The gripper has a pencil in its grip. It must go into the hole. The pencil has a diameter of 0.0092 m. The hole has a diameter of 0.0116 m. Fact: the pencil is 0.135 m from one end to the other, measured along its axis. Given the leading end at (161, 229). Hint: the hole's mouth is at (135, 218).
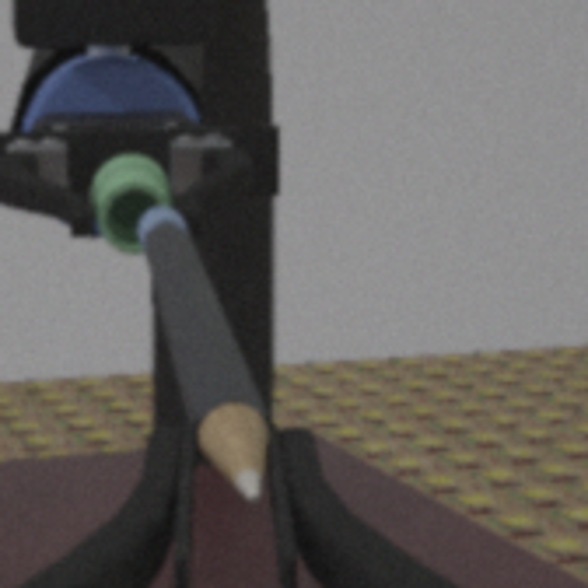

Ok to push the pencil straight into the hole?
Not yet. Swing the pencil's rear end 3 deg toward the top of the picture, pivoting on its leading end. Move the pencil 4.8 mm left. Then slide it straight in.

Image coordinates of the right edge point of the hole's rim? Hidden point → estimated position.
(162, 218)

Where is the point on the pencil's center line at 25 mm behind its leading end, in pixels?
(171, 257)

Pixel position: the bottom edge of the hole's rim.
(135, 246)

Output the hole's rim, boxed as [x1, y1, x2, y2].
[107, 191, 162, 246]

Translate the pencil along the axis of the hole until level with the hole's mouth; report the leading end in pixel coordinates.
(158, 218)
